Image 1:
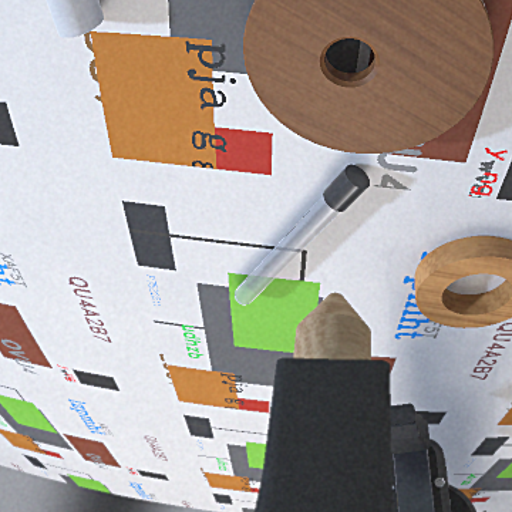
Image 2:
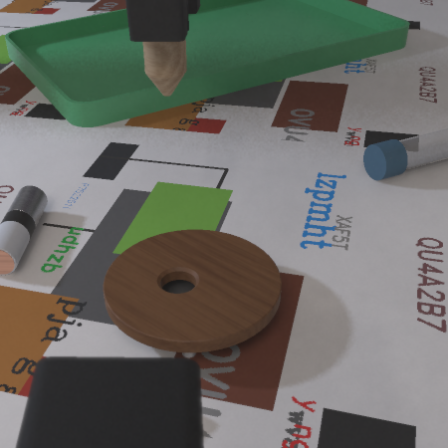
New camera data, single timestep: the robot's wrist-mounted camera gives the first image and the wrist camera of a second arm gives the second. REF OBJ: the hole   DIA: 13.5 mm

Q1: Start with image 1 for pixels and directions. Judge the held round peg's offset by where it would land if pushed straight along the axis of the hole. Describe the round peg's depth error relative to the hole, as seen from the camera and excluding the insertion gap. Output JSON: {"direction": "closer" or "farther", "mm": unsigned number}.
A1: {"direction": "farther", "mm": 1.0}

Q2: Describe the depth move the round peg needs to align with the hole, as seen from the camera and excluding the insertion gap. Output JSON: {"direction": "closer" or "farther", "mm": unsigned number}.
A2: {"direction": "closer", "mm": 1.0}

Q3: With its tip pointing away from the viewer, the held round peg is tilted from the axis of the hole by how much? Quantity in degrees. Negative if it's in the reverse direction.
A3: 0
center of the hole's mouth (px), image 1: [349, 62]
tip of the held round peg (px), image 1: [335, 296]
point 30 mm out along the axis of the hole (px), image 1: [344, 134]
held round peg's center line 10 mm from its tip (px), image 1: [332, 347]
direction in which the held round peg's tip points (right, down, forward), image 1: [0.01, -0.68, 0.74]
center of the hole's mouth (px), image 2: [178, 279]
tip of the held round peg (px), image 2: [167, 94]
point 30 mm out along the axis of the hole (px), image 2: [174, 211]
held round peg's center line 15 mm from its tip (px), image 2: [164, 44]
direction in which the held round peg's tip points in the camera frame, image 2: [0.05, 0.79, 0.61]
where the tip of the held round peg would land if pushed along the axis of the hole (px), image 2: [177, 281]
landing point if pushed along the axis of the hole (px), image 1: [349, 65]
